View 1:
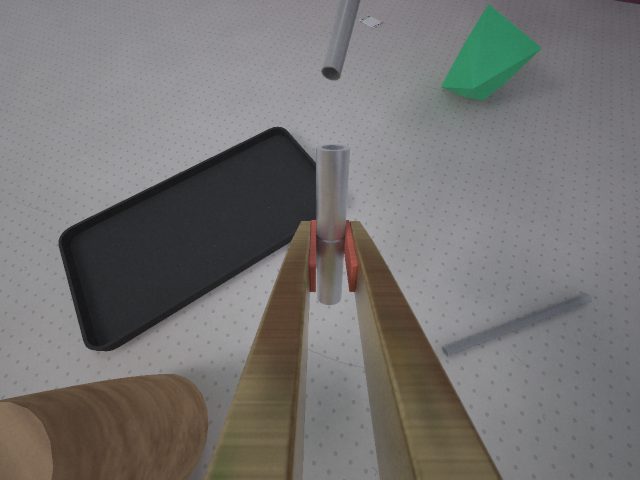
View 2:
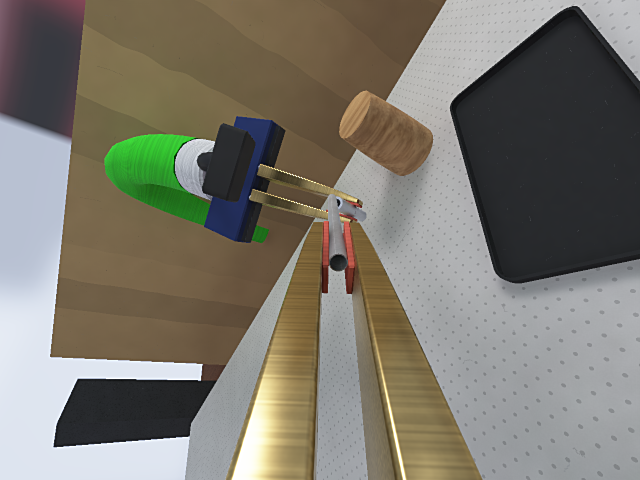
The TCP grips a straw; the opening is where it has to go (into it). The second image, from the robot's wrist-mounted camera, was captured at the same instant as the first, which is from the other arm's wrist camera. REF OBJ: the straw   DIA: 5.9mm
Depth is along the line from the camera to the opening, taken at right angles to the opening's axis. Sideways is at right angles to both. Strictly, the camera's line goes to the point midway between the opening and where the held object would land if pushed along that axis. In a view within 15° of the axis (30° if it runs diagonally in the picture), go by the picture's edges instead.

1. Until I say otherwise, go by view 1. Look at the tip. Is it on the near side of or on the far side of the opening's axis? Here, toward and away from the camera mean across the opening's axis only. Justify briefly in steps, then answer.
View 1: tip at (330, 73), opening at (333, 147)
View 2: tip at (332, 198), opening at (336, 203)
Let g be the gap along the axis, d the offset away from view 1's camera, and s the offset to the right in view 1
s ≈ -1.2 mm
In view 1 it looks 20.5 mm out along the axis: 0.98 g + 0.19 d = 20.5
In view 2 it looks 4.3 mm out along the axis: 0.46 g - 0.88 d - 0.12 s = 4.3
Solving: g = 19.8 mm, d = 5.6 mm
Final answer: Far side

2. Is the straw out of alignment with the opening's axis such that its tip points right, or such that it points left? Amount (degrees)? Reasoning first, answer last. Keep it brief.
Tip at (330, 73)
10 mm back along its center line: (339, 41)
If it were straight, that would be at (331, 30)
The difference has a component of 7.9 px right
At about 3.5 px/mm, that's 7.9 / 3.5 = 2.3 mm
Its rear end leans asin(2.3 / 10) = 13° that way, so its tip points left
Final answer: Left, 13 degrees

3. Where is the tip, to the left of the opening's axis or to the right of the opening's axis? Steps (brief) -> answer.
Tip at (330, 73), opening at (333, 147)
Gap along the axis ≈ 19.8 mm
Pushed straight in, it lands at (329, 143)
Its miss has a component of 3.6 px left
Scale that way ≈ 3.09 px/mm
Offset = 3.6 / 3.09 = 1.2 mm
Final answer: Left

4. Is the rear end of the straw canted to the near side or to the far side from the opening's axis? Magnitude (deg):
Far side, 33 degrees
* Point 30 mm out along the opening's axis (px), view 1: (336, 25)
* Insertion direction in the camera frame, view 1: [0.00, 0.86, 0.51]
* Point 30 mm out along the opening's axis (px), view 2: (318, 194)
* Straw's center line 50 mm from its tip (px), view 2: (333, 214)
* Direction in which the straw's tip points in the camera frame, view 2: [0.03, -0.33, 0.94]
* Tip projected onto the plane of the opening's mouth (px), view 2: (342, 203)
